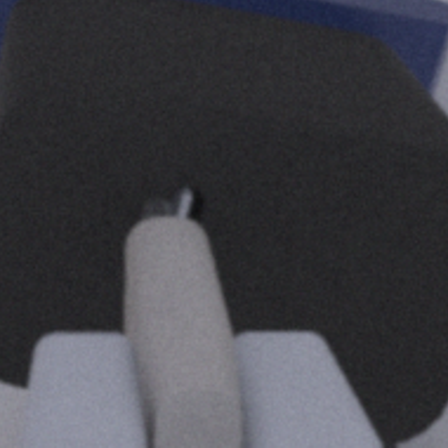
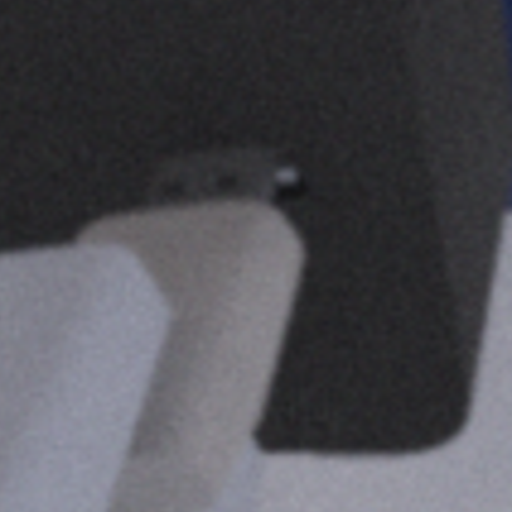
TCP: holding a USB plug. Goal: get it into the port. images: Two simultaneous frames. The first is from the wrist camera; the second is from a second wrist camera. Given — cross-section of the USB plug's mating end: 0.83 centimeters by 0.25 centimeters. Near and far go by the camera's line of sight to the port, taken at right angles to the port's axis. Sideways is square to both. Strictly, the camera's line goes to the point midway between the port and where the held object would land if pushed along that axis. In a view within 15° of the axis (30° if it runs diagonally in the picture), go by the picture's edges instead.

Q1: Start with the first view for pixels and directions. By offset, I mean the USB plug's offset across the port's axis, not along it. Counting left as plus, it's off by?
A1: 2 mm
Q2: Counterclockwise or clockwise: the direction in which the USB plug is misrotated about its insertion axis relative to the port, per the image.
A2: counterclockwise
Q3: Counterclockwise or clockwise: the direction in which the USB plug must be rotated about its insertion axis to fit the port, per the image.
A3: clockwise
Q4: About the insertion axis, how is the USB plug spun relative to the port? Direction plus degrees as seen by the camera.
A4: CCW 12°
